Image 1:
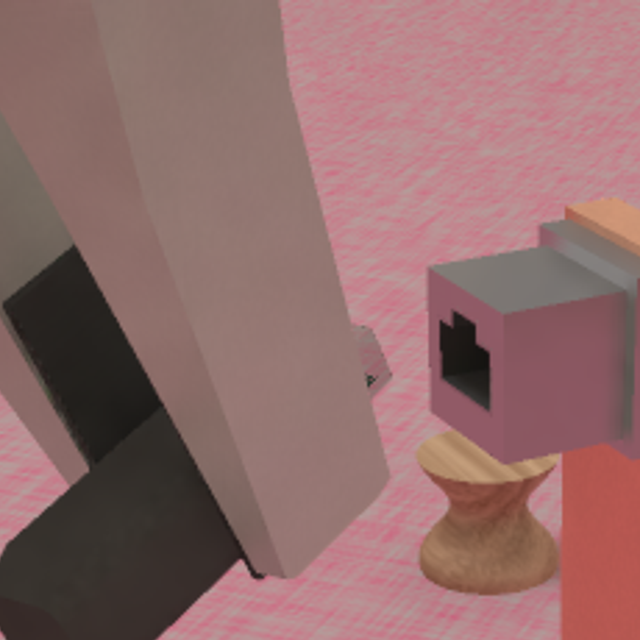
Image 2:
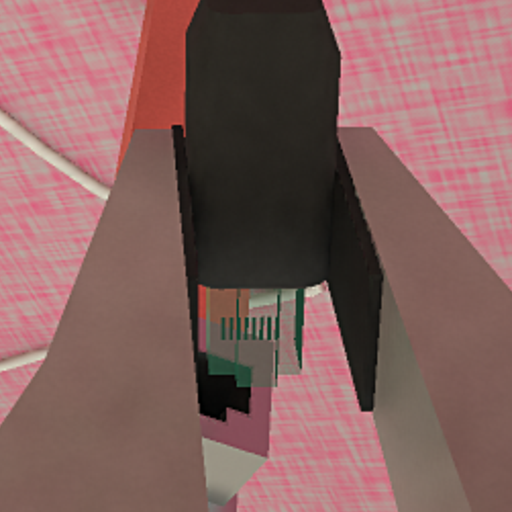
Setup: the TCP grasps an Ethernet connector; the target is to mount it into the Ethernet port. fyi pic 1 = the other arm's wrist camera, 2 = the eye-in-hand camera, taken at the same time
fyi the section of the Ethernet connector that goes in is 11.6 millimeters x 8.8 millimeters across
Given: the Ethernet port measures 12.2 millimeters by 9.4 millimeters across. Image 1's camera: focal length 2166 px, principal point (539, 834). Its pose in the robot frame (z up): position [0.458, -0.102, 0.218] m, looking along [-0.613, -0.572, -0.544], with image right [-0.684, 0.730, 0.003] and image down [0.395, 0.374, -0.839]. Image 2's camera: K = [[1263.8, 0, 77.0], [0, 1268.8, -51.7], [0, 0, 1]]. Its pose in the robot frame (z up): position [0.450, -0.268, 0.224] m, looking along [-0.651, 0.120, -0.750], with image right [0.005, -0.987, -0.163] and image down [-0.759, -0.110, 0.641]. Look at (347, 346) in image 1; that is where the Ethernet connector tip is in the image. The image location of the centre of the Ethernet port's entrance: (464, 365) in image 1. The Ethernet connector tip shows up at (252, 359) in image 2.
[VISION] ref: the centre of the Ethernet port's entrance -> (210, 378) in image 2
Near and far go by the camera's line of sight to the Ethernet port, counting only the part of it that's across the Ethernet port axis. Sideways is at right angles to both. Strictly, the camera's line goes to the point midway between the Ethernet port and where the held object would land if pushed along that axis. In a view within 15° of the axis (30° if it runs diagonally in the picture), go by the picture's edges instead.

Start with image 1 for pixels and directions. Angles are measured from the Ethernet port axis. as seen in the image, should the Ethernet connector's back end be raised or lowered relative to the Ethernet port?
it should be raised.

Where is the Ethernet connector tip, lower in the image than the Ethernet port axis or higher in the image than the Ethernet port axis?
higher

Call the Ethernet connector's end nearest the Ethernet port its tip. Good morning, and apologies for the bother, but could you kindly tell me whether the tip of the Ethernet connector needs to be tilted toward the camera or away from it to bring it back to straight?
Toward

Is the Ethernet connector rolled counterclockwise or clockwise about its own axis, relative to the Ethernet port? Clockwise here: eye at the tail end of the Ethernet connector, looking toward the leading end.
counterclockwise

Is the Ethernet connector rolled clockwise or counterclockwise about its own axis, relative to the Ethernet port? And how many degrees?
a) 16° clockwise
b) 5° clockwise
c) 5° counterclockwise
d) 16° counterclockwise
c

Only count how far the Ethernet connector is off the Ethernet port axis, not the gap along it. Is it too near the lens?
Yes

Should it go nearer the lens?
No
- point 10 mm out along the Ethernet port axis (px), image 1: (386, 380)
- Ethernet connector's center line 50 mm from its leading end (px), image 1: (39, 630)
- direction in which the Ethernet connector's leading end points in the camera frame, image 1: [0.58, -0.68, 0.45]
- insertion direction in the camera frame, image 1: [0.87, -0.27, 0.41]
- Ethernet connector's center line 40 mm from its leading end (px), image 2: (260, 80)
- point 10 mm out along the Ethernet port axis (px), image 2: (237, 342)
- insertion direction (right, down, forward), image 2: [-0.30, 0.69, 0.66]
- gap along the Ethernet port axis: 14 mm
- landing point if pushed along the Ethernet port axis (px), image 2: (211, 409)
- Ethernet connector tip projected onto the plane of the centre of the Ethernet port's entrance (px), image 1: (461, 324)

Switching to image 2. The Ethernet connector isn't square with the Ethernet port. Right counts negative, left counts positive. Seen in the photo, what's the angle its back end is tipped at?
28°

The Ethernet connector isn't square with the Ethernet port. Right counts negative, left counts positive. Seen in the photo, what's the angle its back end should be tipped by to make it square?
-28°

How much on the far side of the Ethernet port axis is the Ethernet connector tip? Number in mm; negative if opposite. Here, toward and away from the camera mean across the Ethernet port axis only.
-4

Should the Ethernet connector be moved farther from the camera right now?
Yes
